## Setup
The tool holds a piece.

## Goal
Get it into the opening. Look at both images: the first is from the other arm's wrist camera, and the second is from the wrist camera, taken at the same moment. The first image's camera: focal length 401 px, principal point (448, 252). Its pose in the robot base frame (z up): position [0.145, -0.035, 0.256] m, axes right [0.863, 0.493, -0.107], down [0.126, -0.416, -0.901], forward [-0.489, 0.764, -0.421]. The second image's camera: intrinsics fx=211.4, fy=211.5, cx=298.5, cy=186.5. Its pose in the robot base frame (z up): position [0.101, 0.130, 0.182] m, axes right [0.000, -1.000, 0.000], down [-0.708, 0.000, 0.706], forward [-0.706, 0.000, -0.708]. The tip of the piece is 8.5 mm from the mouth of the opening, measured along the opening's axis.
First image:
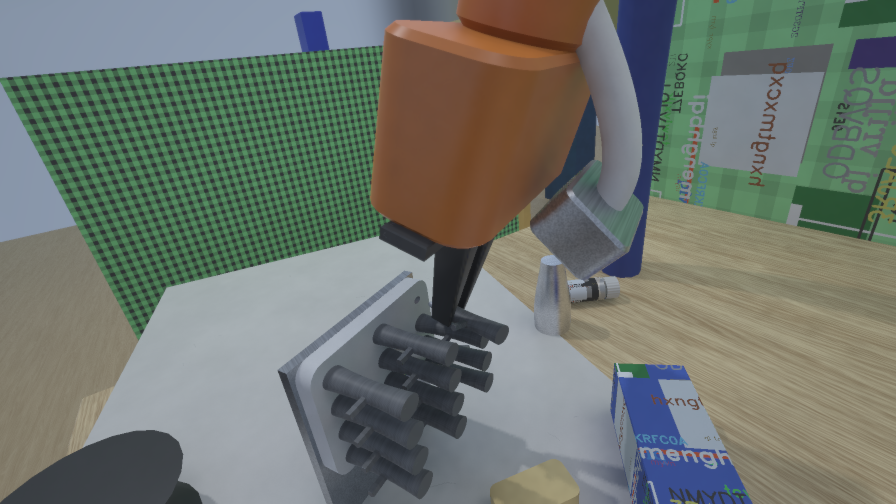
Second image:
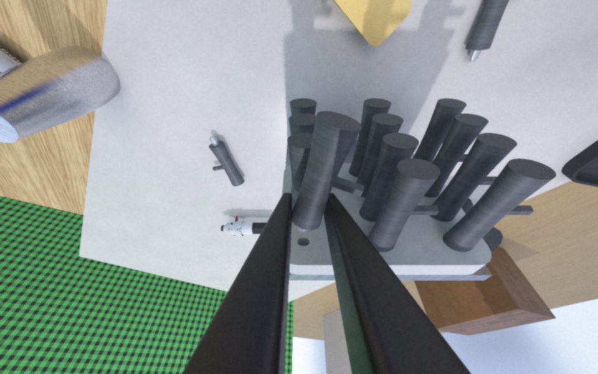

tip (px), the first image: (430, 303)
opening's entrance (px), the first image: (417, 299)
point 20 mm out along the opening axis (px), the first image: (445, 306)
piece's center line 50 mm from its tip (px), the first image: (500, 334)
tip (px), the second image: (301, 229)
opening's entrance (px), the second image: (303, 241)
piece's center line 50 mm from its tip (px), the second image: (338, 123)
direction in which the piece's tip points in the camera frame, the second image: [-0.19, 0.72, 0.66]
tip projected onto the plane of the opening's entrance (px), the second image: (301, 240)
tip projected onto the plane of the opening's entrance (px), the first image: (418, 300)

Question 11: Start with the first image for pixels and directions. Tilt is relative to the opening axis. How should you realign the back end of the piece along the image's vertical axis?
Tilt it up

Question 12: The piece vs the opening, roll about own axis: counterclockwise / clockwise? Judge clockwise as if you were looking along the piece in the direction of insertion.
clockwise

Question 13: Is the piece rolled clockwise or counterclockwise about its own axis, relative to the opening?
clockwise

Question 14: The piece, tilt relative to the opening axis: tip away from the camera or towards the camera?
away

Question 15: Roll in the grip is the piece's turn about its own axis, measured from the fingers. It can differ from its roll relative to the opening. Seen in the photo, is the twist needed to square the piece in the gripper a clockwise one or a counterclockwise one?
It's a counterclockwise twist.

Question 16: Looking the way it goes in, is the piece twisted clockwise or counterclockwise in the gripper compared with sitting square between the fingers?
It's twisted clockwise in the gripper.

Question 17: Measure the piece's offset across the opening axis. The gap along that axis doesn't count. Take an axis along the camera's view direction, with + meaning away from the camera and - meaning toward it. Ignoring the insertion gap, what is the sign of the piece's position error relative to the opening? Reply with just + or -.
+

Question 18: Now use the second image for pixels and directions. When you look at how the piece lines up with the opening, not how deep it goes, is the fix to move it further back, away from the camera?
No

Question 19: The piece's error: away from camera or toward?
Away from the camera.
